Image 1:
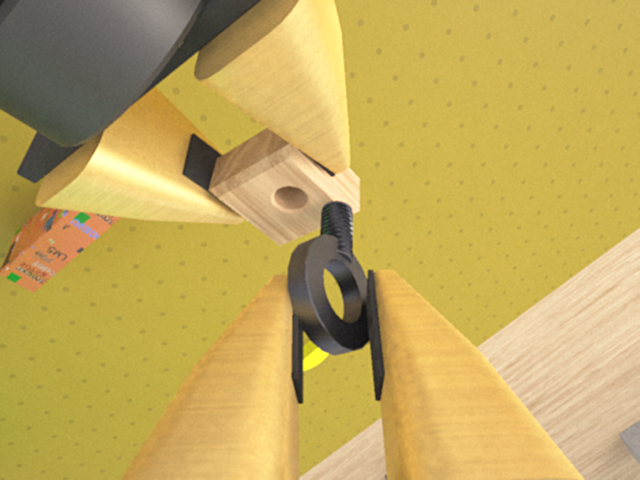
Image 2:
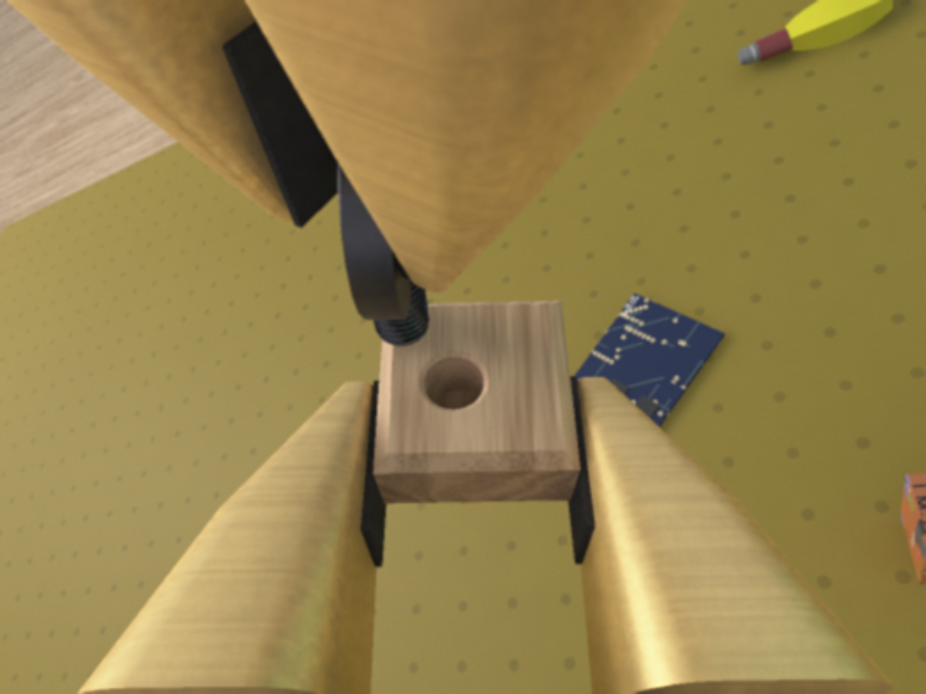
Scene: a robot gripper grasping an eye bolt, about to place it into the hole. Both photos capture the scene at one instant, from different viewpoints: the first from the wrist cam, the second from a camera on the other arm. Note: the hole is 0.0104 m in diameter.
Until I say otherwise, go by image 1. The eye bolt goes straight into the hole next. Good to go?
Not yet. Shift the eye bolt 14.5 mm to the left and 2.8 mm toward the viewer. Then push it straight in.

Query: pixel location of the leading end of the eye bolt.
(337, 210)

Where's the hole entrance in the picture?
(290, 200)

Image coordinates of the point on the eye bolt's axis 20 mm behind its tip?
(335, 263)

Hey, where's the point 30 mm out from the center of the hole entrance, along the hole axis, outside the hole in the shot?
(280, 283)

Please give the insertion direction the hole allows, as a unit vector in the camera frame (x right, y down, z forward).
[0.05, -0.79, 0.61]

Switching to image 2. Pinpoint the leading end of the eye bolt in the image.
(402, 324)

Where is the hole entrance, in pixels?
(453, 380)

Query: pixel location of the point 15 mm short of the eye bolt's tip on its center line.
(392, 271)

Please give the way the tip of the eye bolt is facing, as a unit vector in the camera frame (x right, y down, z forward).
[0.02, 0.54, 0.84]

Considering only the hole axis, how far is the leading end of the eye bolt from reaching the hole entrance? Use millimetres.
0.4 mm

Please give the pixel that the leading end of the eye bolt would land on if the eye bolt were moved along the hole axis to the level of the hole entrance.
(402, 325)

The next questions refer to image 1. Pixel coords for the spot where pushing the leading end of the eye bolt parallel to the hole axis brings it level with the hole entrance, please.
(337, 209)
